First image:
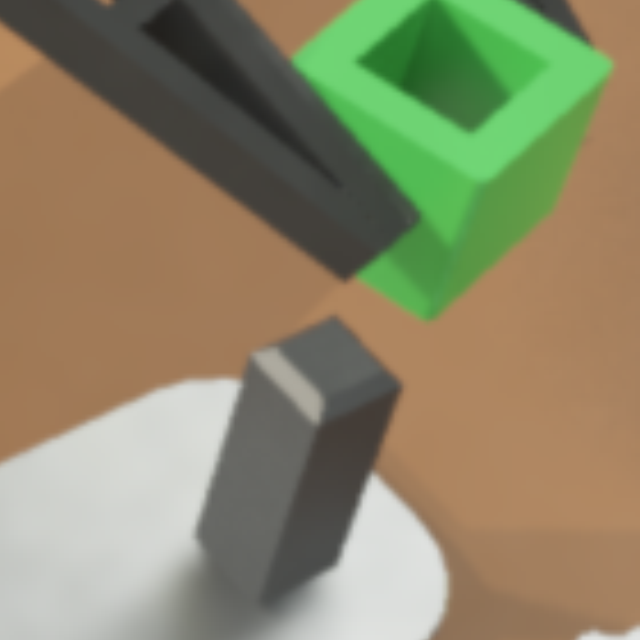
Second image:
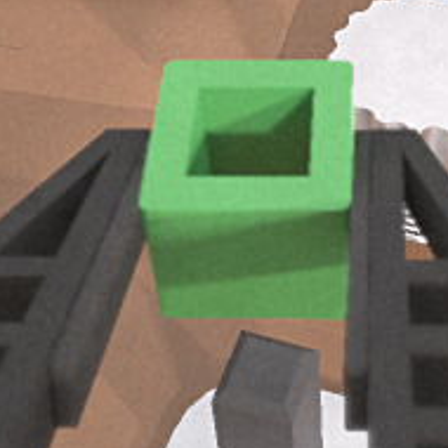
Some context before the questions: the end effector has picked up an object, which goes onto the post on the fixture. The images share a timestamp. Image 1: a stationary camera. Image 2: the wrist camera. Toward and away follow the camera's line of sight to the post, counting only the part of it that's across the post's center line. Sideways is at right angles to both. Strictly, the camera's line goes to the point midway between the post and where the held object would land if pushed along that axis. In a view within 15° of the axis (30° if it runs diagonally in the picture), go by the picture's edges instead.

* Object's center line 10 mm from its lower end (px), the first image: (429, 125)
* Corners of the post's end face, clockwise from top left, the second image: (247, 335), (303, 351), (283, 404), (226, 387)
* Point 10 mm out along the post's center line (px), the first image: (354, 285)
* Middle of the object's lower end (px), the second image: (263, 240)
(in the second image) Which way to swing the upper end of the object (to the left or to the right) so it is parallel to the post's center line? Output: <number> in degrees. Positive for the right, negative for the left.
+0.7
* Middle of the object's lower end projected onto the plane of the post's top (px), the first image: (342, 373)
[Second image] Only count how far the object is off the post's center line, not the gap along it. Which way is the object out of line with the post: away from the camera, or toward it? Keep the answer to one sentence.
It is out of line away from the camera.
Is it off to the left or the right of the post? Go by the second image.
right
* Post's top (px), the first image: (330, 358)
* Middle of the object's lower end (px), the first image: (399, 206)
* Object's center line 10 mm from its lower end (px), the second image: (256, 179)
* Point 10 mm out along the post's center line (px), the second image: (261, 320)
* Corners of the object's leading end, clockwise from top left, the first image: (240, 205), (371, 91), (558, 207), (428, 327)
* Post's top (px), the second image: (265, 369)
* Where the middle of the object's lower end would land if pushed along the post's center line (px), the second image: (272, 355)
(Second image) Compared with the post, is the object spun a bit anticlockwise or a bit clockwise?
anticlockwise
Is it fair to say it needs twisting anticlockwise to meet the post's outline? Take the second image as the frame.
No
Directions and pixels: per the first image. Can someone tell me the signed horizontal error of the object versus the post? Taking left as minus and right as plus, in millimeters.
+1 mm
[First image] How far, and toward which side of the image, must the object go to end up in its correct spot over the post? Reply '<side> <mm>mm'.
left 1mm
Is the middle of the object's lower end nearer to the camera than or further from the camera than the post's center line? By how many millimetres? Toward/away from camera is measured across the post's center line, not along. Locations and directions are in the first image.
1 mm nearer
